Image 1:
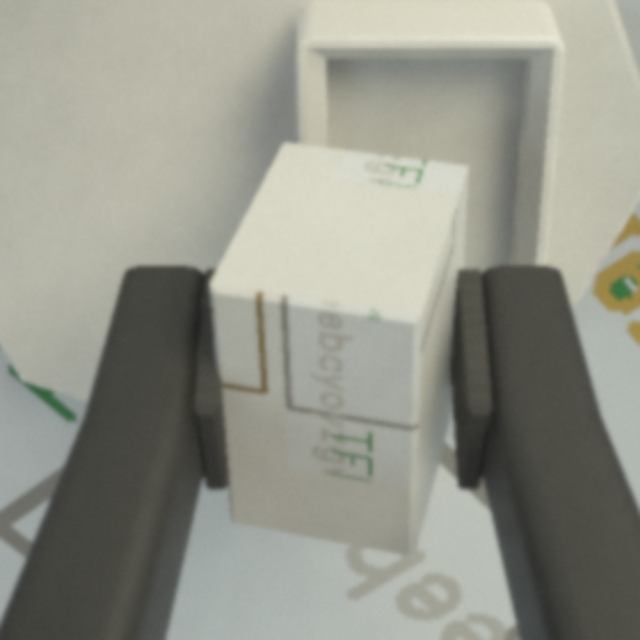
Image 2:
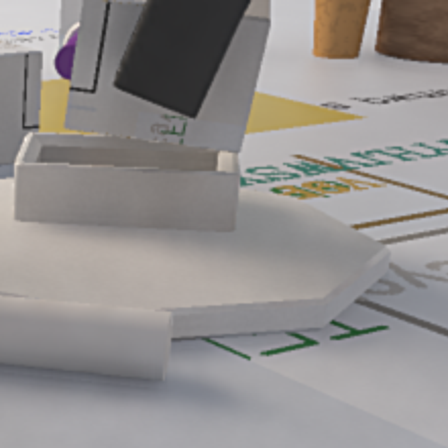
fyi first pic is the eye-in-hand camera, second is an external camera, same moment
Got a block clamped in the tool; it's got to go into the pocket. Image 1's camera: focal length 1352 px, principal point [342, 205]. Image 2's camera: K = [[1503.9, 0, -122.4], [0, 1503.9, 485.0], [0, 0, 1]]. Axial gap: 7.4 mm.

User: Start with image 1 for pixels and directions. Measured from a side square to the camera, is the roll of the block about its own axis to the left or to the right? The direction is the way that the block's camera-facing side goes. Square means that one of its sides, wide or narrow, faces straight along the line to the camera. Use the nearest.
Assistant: Left

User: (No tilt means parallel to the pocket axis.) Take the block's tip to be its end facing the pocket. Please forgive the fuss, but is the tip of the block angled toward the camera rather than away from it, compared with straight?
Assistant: Yes

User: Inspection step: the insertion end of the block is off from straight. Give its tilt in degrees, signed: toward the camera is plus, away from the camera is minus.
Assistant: 4.7°

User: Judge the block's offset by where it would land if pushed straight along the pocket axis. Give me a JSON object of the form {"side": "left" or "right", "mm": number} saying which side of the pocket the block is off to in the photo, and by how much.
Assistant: {"side": "left", "mm": 6.0}

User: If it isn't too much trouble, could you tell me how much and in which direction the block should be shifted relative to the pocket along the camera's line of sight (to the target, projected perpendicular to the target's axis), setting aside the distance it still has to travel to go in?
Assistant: 3.6 mm toward the camera

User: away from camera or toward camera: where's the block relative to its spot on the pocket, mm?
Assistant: away from camera, 3.6 mm

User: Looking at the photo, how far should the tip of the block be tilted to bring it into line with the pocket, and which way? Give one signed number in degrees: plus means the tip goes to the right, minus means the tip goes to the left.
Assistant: -14.6°

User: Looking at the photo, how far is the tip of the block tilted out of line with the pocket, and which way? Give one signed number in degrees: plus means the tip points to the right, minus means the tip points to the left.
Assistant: 14.6°

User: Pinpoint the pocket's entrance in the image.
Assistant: [424, 205]

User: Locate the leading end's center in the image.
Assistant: [375, 272]

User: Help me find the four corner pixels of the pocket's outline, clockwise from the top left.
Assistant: [325, 65], [534, 65], [513, 331], [327, 331]

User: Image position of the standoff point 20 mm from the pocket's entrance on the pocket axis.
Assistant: [435, 305]

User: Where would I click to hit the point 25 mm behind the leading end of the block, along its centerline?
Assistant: [316, 431]

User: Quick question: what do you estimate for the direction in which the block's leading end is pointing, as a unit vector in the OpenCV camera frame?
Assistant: [0.24, -0.57, 0.79]

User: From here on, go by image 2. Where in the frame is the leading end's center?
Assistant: [153, 118]

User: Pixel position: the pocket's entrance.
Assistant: [128, 151]

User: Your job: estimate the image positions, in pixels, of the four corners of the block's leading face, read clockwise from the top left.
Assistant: [74, 86], [237, 108], [237, 153], [66, 129]

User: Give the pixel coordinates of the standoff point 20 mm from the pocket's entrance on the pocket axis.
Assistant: [136, 42]

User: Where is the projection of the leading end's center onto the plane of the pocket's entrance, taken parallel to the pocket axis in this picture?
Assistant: [150, 158]

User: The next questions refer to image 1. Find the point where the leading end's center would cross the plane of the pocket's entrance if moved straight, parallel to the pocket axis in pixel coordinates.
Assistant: [374, 237]
